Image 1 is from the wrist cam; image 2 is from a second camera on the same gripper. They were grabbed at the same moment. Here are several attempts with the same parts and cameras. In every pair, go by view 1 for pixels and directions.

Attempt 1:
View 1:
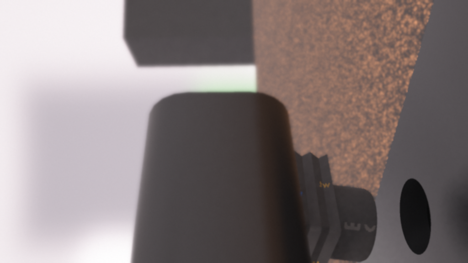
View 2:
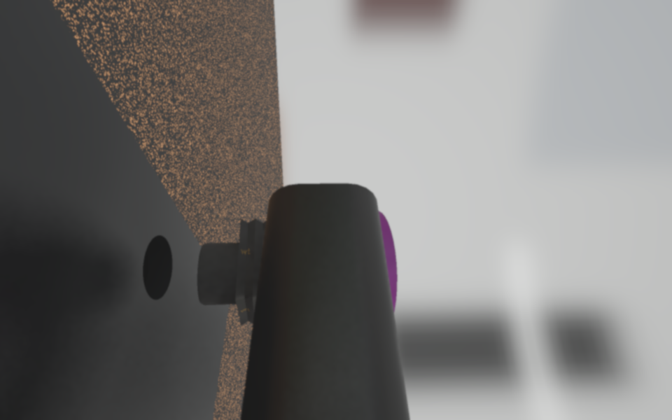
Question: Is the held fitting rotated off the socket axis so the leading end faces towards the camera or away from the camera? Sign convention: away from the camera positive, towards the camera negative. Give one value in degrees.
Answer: 4
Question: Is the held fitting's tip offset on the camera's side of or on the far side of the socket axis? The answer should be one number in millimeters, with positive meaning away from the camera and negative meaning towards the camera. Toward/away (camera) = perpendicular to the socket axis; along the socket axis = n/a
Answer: -1.0
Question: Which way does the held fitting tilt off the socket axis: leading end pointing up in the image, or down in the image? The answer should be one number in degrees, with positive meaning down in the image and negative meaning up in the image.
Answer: 8
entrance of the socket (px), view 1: (414, 216)

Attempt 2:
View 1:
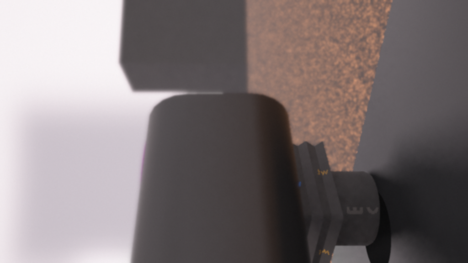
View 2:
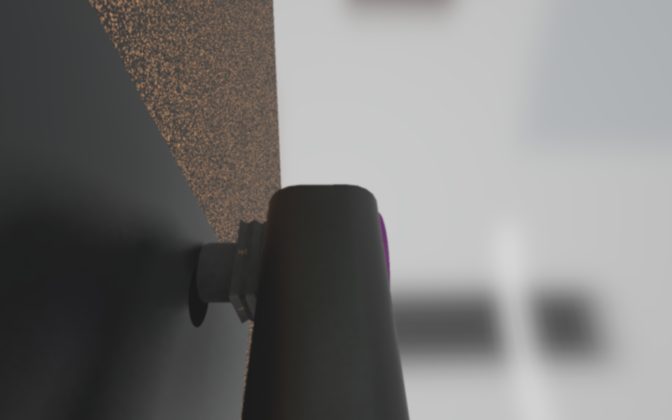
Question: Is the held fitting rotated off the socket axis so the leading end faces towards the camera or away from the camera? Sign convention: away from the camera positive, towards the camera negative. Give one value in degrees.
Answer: 1
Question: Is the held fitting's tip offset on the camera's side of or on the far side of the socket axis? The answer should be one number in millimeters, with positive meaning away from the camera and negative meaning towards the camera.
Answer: 2.9
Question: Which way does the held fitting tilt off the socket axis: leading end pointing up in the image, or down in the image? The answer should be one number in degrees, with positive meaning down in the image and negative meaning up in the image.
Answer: 1
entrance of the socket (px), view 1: (376, 231)

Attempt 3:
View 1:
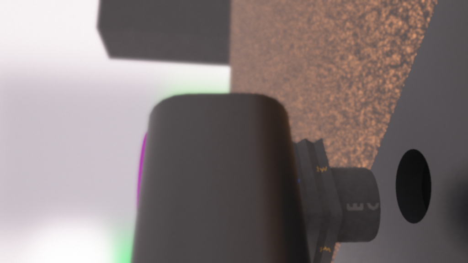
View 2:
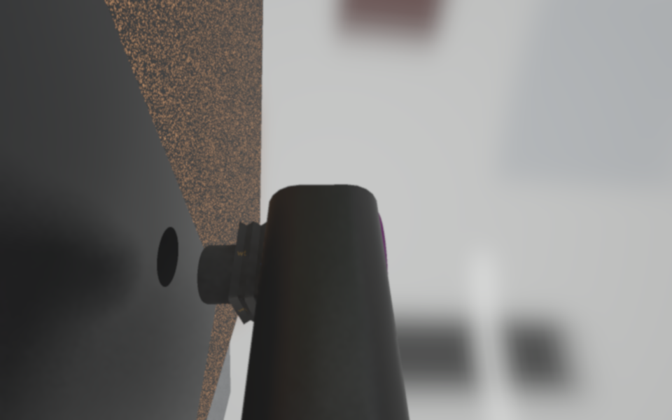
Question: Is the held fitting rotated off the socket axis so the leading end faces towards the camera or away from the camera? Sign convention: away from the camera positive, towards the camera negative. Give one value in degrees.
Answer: -4
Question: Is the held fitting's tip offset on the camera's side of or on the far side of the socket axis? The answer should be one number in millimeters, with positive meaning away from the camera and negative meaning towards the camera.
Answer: -2.4
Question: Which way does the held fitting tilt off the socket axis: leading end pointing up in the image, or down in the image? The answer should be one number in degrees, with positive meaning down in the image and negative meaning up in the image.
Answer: -3
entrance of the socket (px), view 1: (412, 185)

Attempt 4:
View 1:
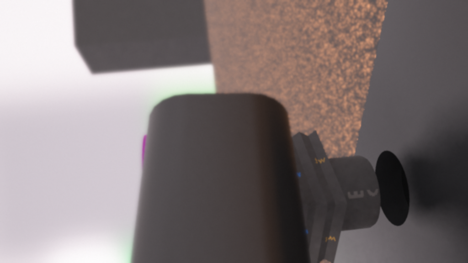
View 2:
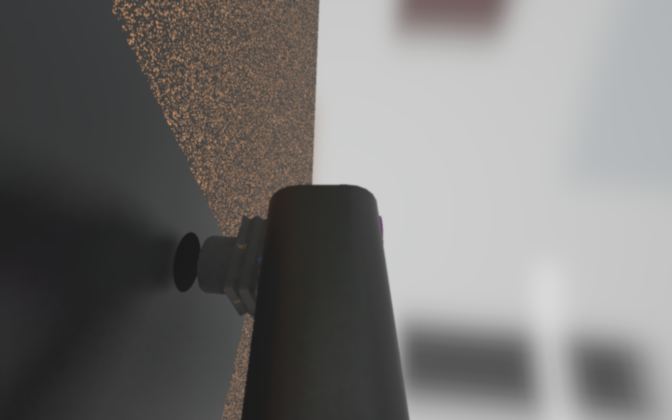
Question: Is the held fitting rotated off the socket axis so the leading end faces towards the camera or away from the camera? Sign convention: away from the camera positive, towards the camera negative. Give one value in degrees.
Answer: 0
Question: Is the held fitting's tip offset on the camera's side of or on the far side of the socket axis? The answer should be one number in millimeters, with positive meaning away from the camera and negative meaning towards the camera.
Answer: 0.0
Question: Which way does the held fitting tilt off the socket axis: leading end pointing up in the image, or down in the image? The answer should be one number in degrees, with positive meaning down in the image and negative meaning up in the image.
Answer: 1
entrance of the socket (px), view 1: (390, 187)

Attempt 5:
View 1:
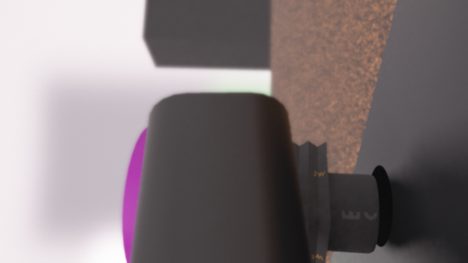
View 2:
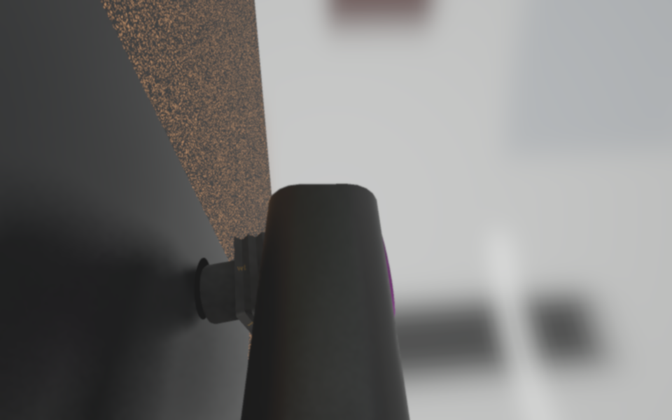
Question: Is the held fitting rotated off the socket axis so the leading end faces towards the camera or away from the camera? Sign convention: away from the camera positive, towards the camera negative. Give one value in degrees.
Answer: -7
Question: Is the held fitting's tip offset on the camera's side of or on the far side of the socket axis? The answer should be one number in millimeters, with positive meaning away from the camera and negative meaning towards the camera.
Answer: -0.9
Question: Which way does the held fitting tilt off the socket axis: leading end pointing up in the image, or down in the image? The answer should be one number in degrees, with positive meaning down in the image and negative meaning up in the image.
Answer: 1
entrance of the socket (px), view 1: (379, 205)

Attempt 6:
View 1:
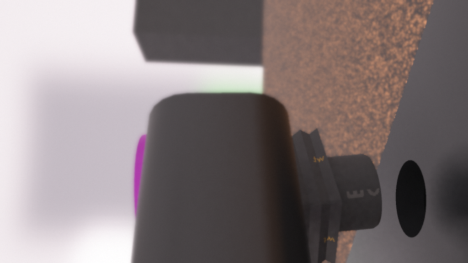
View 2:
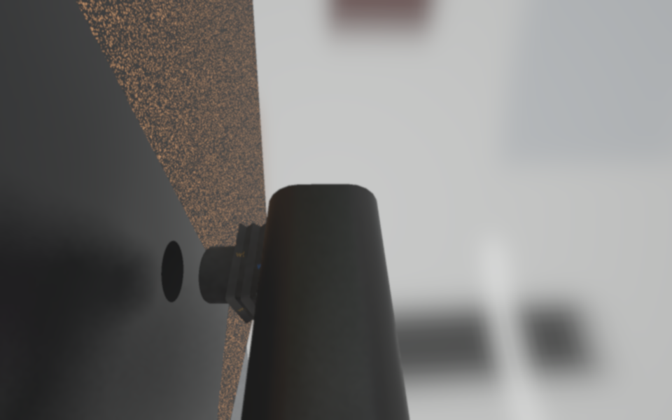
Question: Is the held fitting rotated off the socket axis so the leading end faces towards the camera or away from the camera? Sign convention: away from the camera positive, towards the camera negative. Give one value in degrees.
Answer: -2
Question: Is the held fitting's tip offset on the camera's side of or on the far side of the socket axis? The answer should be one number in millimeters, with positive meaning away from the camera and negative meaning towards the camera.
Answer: -1.6
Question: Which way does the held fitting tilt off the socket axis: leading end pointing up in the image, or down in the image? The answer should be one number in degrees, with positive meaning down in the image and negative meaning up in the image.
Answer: -8
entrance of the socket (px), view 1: (409, 198)
